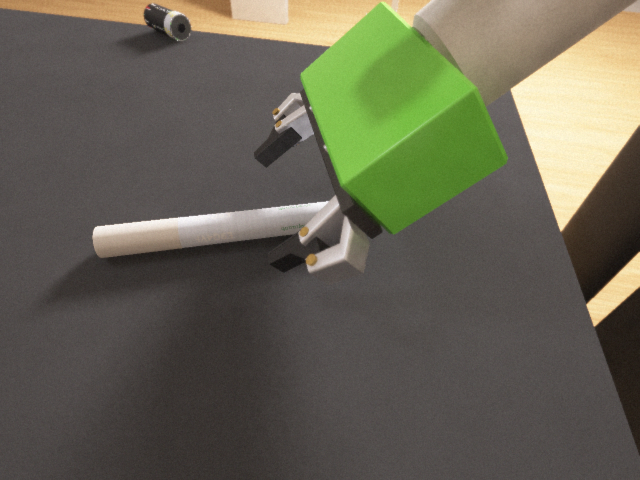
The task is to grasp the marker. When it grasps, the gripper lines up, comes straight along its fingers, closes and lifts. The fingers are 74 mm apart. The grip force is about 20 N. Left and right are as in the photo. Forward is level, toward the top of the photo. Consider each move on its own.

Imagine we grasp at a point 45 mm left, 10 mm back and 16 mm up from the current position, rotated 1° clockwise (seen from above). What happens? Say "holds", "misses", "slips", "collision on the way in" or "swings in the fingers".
misses

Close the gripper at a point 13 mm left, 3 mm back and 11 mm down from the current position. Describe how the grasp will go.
It's held firmly, and lifts cleanly.

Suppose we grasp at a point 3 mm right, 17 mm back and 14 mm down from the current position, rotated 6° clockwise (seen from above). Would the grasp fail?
No.

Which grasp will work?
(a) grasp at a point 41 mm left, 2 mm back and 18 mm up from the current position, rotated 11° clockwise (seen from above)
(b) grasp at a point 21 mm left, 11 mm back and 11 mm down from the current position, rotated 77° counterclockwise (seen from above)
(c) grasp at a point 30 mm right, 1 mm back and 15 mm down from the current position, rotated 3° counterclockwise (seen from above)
(c)

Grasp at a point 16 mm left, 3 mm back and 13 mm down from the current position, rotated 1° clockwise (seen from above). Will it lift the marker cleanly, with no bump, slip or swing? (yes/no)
yes

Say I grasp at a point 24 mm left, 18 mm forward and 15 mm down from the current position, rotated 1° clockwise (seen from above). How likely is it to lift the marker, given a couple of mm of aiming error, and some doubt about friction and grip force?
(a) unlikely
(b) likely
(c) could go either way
b

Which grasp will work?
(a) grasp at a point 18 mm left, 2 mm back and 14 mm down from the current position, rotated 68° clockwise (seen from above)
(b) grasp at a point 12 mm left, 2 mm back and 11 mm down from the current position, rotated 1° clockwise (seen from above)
(b)
